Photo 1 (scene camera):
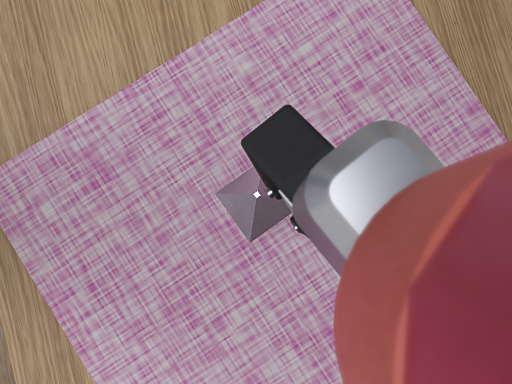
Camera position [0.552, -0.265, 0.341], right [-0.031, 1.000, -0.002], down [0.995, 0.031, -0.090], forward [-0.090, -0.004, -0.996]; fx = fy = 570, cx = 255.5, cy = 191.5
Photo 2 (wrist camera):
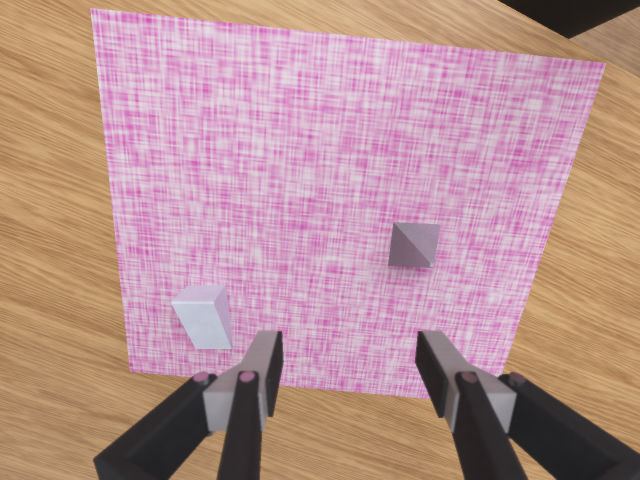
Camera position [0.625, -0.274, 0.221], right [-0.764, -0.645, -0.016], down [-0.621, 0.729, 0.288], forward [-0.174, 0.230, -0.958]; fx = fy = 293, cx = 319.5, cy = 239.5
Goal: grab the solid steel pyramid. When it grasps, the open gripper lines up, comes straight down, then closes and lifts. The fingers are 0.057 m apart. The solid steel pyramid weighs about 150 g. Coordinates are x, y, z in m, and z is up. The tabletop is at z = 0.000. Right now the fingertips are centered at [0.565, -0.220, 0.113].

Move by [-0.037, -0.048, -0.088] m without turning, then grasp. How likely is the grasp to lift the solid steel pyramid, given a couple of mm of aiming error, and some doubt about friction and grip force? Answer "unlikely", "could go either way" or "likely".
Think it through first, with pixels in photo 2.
Open fingertips: [383, 251] and [465, 251]
Their height above the table: 0.025 m
Way in: clear.
The fingers overlap it by 0.017 m from their tips.
Width at the pads: 0.015 m
Once gripped, the pads press on it about 25° from head-on.
Weight: about 150 g
Center of mass: [417, 250], 0.002 m horizontally from the middle of where it's gripped
The pads can hold that.
Answer: likely

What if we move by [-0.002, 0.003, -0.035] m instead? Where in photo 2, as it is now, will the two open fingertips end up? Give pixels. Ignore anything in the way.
[291, 311] and [395, 311]

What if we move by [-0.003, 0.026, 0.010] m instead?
[247, 404] and [383, 405]

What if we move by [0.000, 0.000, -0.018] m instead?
[288, 322] and [404, 322]

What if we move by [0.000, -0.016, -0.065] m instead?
[313, 264] and [403, 263]

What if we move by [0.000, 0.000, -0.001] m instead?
[283, 344] and [415, 345]

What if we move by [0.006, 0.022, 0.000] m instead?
[240, 370] and [369, 370]

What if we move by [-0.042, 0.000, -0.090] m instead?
[343, 301] and [420, 301]

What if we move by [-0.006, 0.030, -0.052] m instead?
[273, 329] and [363, 329]
